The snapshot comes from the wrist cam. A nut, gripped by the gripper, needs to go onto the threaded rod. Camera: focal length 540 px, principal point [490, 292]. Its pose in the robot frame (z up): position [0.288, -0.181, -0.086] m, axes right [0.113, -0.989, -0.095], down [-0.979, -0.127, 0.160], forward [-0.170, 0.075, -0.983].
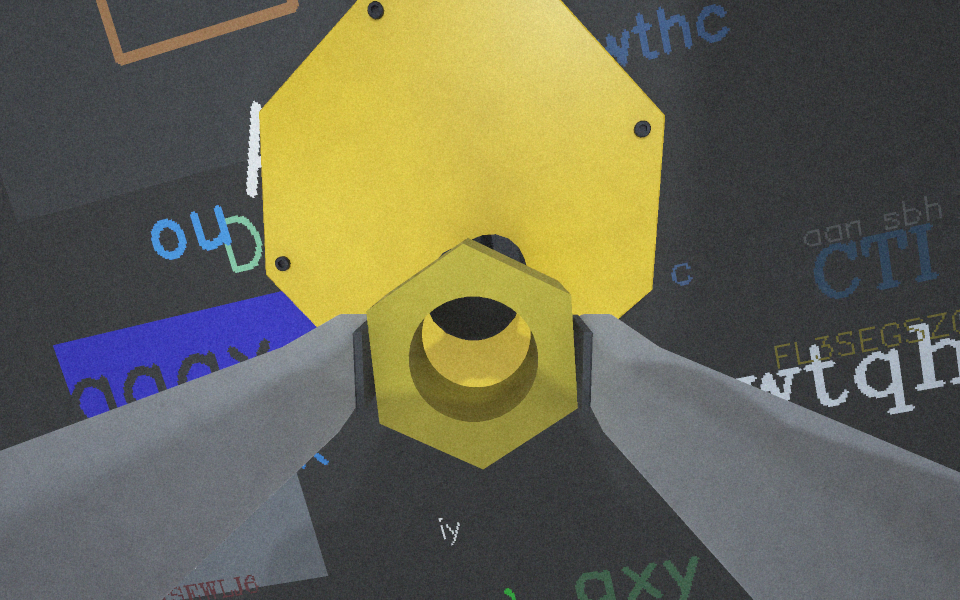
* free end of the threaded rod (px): [471, 294]
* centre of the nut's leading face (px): [476, 335]
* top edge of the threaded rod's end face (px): [471, 248]
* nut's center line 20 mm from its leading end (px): [473, 359]
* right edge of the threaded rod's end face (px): [517, 294]

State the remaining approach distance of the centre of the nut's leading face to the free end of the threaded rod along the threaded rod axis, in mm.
Can't tell exactly from nearly end-on: about 0 to 14 mm. A side view would help.
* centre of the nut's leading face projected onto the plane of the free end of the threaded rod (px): [479, 328]

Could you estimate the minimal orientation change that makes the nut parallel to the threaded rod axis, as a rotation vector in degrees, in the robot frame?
[-5, -1, 0]

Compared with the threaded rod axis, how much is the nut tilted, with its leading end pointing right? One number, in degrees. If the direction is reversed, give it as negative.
-5.5

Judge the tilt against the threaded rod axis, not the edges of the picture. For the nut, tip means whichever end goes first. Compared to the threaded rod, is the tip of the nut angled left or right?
Left.

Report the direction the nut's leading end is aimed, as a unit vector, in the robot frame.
[-0.01, 0.09, -1.00]

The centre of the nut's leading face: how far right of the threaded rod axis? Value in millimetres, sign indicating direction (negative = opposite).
1.8

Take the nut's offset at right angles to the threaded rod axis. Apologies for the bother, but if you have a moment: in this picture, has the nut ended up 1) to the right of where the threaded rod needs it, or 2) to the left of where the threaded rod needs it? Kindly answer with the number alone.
1

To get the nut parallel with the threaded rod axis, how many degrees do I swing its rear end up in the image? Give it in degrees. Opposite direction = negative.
-0.2

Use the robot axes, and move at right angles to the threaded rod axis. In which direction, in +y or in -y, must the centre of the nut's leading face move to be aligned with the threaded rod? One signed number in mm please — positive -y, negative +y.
-2.8

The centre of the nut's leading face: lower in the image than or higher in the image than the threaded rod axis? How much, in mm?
lower, 8.3 mm

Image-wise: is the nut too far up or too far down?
Too far down
